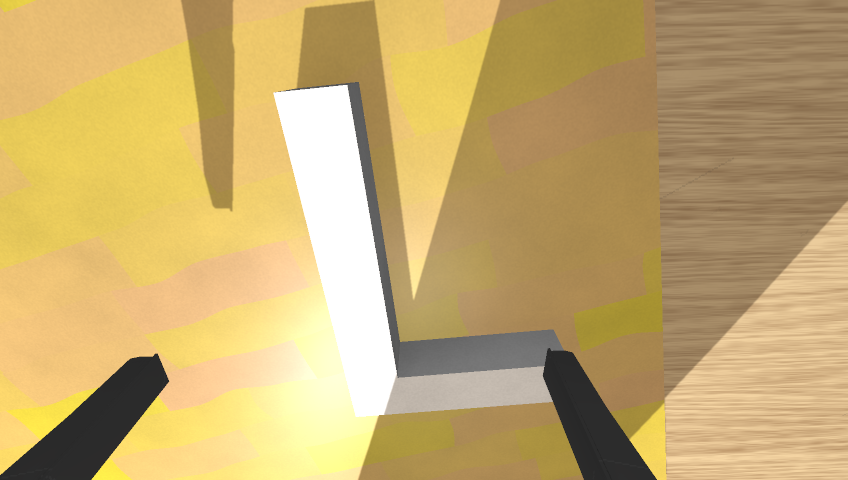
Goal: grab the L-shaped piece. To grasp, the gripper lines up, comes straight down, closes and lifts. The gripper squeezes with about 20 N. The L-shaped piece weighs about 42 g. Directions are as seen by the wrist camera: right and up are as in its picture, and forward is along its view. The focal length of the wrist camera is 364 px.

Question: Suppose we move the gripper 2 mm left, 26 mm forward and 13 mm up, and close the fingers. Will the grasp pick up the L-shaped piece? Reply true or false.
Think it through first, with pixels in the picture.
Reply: Open fingertips: (215, 299) and (511, 295)
Their height above the table: 5 mm
Way in: clear.
The fingers overlap it by 12 mm from their tips.
Width at the pads: 17 mm
Once gripped, the pads press on it head-on.
Weight: about 42 g
Center of mass: (404, 309), 13 mm horizontally from the middle of where it's gripped
The pads can hold that.
Answer: true

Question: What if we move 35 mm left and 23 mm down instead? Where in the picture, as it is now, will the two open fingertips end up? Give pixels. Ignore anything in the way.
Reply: (26, 455) and (408, 449)

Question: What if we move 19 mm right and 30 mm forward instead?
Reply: (283, 336) and (572, 332)

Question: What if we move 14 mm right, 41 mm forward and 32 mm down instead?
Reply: (280, 413) and (544, 409)
